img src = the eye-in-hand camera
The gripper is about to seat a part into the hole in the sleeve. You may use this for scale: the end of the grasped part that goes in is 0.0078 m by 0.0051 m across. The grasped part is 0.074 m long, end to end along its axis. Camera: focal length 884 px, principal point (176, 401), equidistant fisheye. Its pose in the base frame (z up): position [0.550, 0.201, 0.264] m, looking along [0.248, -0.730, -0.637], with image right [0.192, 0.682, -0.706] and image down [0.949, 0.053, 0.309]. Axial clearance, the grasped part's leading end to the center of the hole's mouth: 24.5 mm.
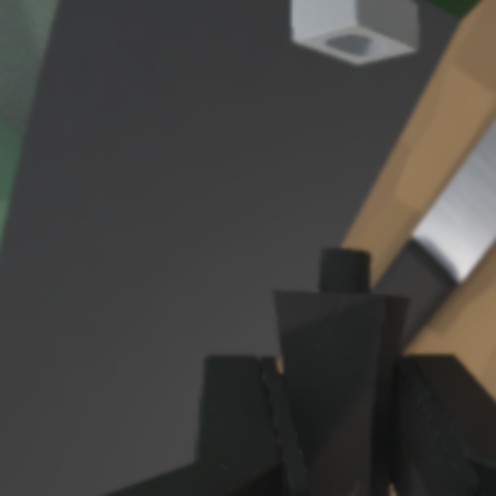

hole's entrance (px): (357, 45)
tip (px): (346, 250)
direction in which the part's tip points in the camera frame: [0.03, -0.99, -0.12]
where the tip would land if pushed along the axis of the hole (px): (340, 46)
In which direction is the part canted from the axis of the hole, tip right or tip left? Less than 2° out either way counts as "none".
right
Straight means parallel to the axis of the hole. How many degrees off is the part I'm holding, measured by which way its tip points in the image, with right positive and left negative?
2.5°
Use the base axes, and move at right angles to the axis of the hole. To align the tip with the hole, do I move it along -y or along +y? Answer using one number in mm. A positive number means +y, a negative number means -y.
1.6
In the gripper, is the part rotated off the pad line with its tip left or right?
right
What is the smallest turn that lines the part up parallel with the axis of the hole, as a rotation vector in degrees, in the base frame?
[-1, 0, 3]
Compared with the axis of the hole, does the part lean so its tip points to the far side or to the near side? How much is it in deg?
near side, 2.0°
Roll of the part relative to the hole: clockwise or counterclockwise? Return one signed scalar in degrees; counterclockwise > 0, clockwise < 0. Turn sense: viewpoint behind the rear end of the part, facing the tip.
-24.3
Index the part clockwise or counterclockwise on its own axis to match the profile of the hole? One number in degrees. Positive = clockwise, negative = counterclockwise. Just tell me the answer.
-24.3
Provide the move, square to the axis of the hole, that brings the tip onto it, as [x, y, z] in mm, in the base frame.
[0.3, 1.6, -1.1]
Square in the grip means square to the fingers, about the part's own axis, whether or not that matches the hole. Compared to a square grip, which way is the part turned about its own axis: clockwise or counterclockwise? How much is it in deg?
counterclockwise, 25.3°
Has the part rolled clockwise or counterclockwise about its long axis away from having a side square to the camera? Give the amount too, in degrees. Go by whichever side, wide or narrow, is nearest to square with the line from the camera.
counterclockwise, 14.0°
